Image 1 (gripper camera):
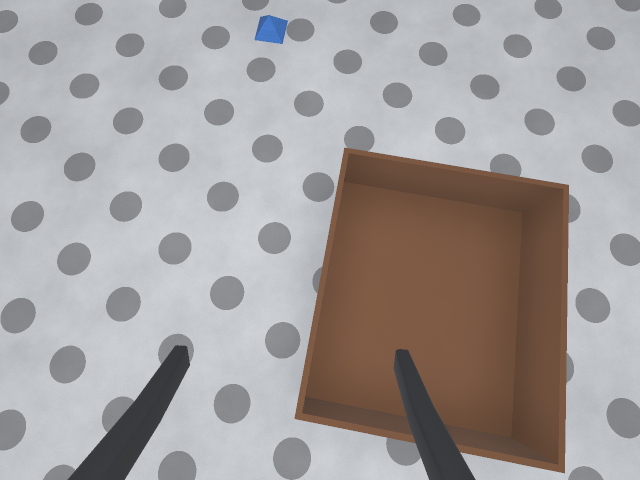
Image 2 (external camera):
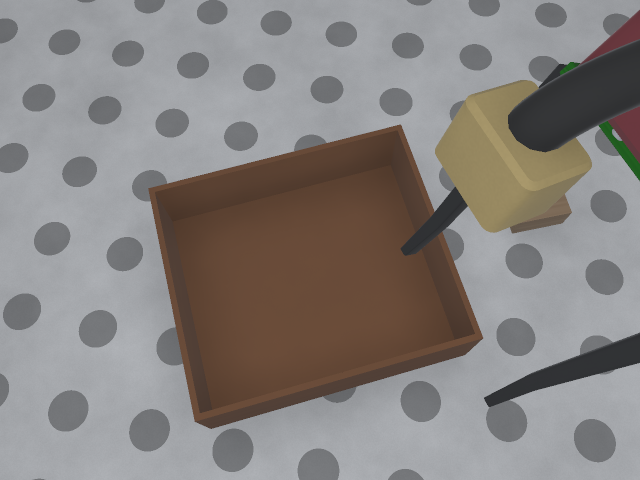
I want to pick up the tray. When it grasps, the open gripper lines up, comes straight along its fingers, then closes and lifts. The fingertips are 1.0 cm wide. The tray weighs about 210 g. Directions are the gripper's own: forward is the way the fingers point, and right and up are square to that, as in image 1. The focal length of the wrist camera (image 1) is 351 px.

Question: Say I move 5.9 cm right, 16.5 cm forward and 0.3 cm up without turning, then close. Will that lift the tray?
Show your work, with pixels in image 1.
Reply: Open fingertips: [336, 215] and [429, 217]
Their height above the table: 2.4 cm
Way in: a finger hits the tray at [333, 240].
Answer: No

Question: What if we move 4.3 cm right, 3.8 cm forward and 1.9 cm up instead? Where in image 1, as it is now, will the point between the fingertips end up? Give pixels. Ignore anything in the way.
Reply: [396, 267]

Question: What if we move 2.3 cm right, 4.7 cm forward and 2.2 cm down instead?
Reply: [346, 331]
